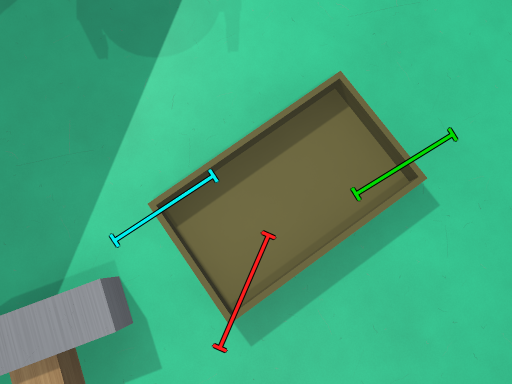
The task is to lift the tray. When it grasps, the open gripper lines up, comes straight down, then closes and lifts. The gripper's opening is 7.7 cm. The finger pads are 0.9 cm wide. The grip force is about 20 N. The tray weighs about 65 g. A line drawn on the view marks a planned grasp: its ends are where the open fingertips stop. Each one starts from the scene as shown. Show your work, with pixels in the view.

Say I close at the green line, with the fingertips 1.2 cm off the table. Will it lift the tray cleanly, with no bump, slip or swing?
Open fingertips: (356, 194) and (452, 134)
Way in: clear.
The fingers overlap it by 0.7 cm from their tips.
Width at the pads: 0.3 cm
Once gripped, the pads press on it head-on.
Weight: about 65 g
Center of mass: (286, 194), 8.1 cm horizontally from the middle of where it's gripped
The pads can hold that.
Answer: Yes.

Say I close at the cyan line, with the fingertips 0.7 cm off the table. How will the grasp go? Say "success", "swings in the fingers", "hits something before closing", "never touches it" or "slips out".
Open fingertips: (114, 240) and (213, 175)
Way in: a finger hits the tray at (210, 167).
Answer: hits something before closing
